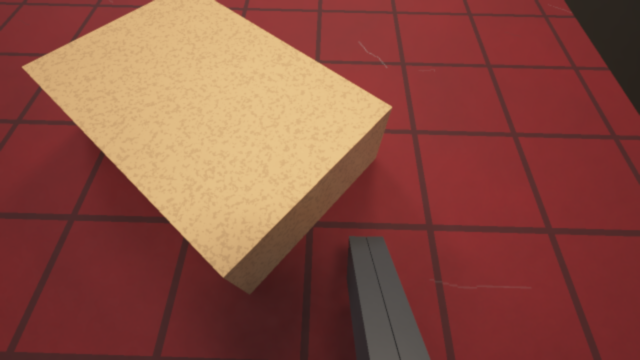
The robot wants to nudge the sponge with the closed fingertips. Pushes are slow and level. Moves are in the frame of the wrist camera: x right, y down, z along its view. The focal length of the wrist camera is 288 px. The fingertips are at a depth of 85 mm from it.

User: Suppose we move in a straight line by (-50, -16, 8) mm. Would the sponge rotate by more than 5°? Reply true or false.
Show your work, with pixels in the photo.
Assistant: The push goes from (364, 257) to (207, 203).
In the photo, it goes mostly left.
The center of mass is at (213, 116). Projected to the push's height, it's at (217, 123).
The push's line passes below the center of mass.
Pushing left, below the center of mass, turns it clockwise.
Answer: true
